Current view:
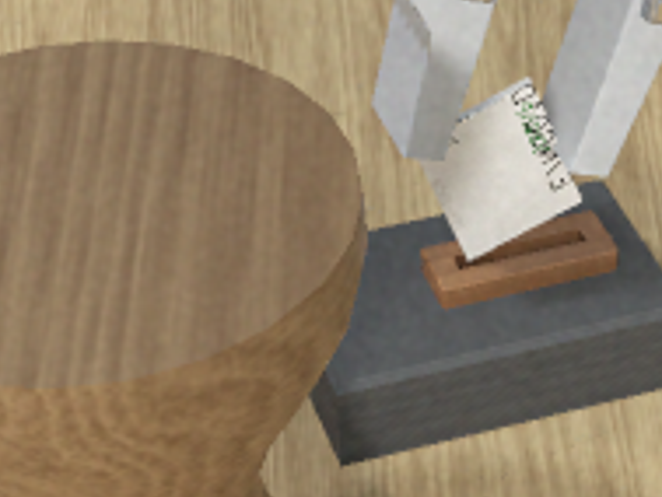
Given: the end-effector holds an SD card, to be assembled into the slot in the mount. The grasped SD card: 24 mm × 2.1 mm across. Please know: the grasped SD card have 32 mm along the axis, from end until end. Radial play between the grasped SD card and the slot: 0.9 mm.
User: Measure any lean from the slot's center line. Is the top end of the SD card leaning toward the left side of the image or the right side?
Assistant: Left side
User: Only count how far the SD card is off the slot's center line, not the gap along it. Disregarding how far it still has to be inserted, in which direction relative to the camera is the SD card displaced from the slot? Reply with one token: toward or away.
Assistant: toward
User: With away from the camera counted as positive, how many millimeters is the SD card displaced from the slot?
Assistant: -2 mm
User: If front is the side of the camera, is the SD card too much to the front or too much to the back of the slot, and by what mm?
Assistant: Too much to the front, 2 mm.
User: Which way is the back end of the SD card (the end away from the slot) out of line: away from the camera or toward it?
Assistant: Toward it
